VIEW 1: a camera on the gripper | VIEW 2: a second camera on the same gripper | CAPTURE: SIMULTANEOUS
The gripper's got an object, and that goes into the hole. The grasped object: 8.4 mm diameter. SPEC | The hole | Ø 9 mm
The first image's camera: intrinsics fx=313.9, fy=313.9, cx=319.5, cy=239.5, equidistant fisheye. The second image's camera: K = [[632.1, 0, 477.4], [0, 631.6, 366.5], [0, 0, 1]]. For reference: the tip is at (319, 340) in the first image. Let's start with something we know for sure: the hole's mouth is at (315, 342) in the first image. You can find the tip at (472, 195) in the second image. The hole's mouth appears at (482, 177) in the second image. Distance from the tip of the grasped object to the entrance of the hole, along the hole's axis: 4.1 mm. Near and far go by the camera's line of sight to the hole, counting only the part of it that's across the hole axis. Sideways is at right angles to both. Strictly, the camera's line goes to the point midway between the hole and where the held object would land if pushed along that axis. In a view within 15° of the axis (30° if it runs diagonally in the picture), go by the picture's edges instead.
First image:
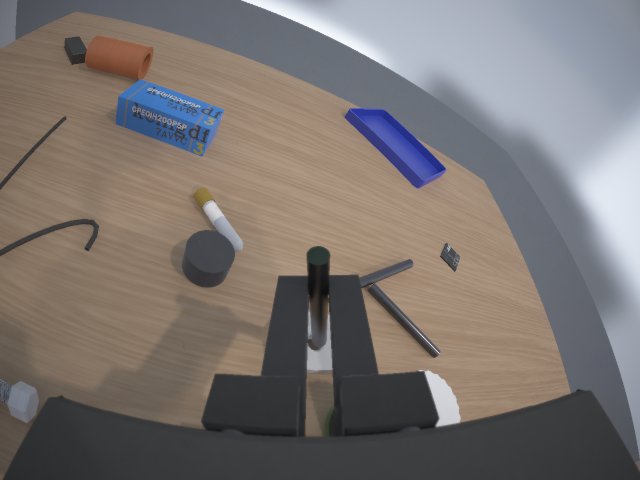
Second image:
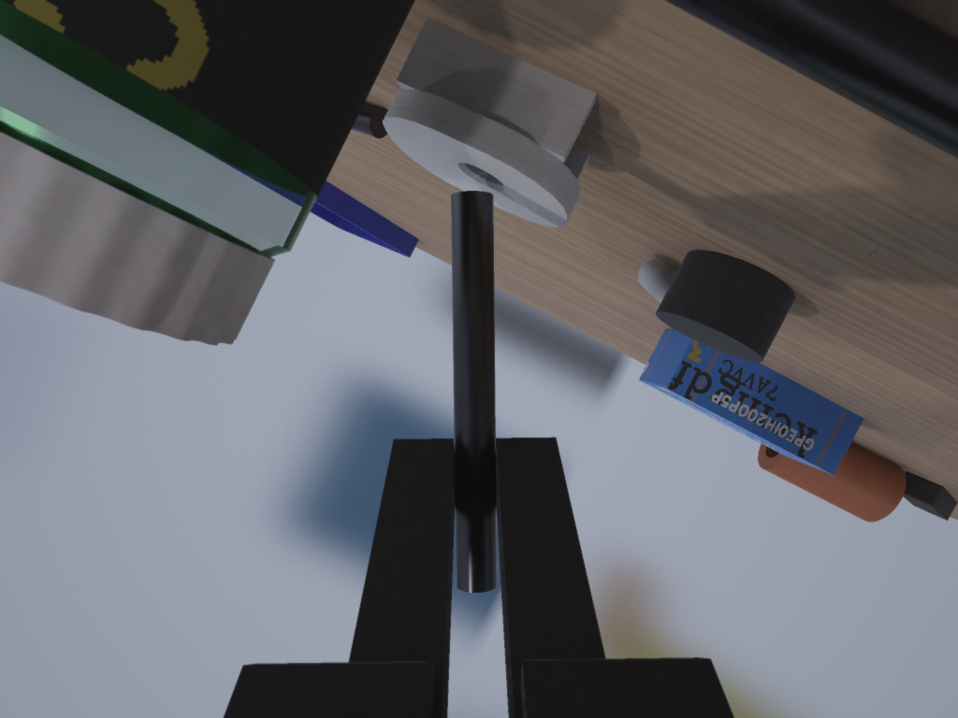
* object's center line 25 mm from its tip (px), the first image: (319, 321)
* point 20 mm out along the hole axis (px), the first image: (333, 329)
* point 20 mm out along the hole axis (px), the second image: (436, 268)
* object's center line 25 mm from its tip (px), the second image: (473, 323)
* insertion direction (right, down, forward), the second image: [0.45, -0.89, -0.04]
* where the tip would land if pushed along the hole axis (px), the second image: (481, 177)
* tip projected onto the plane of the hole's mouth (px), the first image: (315, 342)

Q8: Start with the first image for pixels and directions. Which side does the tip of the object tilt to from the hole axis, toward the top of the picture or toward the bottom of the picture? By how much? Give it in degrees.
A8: 18 degrees down

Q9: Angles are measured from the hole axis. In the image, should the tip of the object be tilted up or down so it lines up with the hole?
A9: up
